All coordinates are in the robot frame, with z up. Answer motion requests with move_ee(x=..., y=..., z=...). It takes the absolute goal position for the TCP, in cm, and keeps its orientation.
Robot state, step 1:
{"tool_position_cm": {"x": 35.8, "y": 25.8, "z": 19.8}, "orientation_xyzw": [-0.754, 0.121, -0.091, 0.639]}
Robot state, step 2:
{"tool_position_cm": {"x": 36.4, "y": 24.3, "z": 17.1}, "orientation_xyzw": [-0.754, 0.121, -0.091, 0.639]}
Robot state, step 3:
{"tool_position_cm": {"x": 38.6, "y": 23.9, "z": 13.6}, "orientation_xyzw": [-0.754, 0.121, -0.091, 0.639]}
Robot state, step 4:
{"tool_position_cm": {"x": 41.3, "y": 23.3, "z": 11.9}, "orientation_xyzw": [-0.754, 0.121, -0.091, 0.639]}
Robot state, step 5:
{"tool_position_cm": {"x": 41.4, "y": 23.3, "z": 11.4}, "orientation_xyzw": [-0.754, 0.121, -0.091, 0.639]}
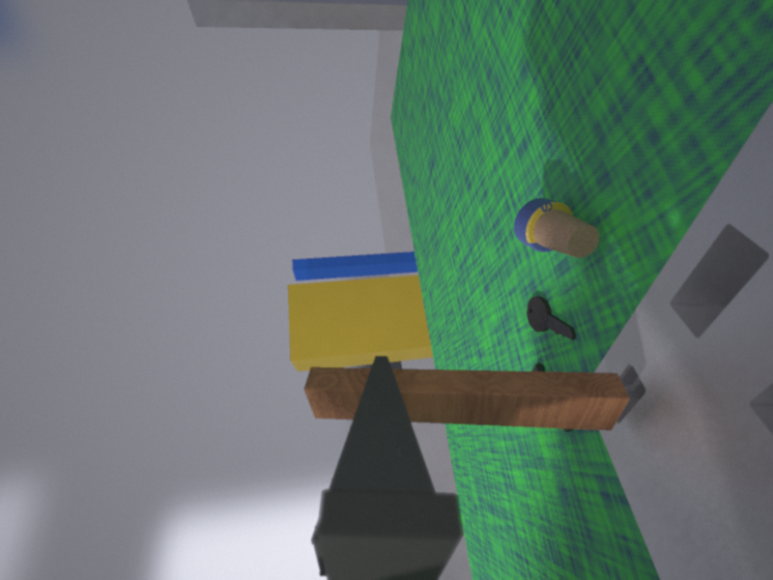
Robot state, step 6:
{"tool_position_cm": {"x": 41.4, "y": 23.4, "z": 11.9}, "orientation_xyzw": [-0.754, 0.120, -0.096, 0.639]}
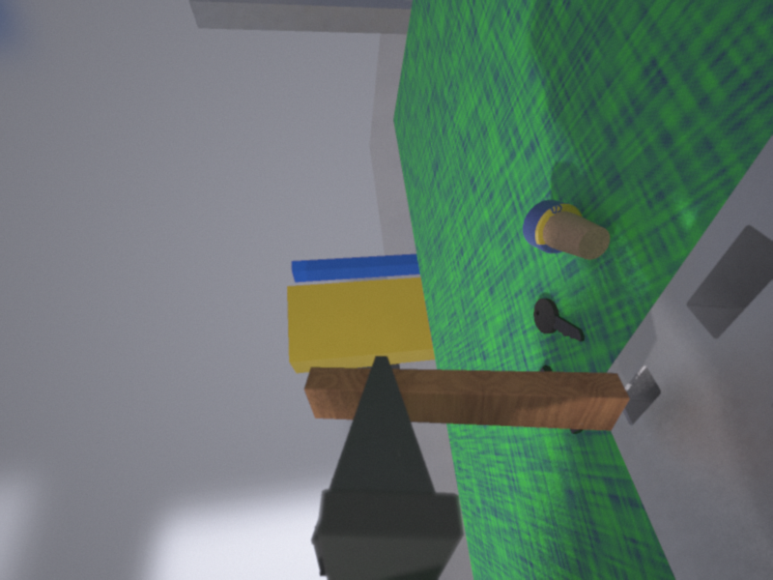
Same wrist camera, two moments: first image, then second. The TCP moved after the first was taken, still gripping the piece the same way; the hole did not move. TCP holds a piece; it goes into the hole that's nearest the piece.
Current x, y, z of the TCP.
{"x": 41.4, "y": 23.4, "z": 11.9}
